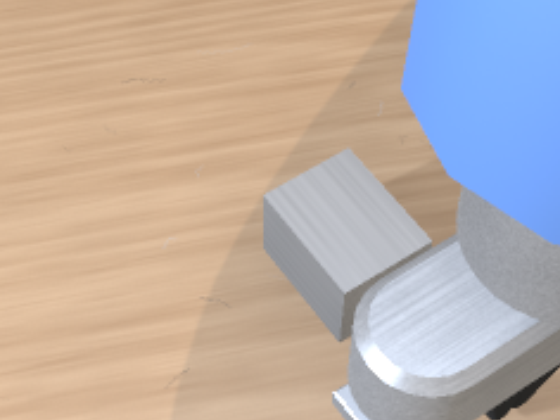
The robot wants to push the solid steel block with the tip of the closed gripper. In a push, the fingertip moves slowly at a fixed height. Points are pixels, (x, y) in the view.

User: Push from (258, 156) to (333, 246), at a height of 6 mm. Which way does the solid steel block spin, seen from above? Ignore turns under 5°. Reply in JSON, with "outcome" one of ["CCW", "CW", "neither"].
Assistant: {"outcome": "neither"}
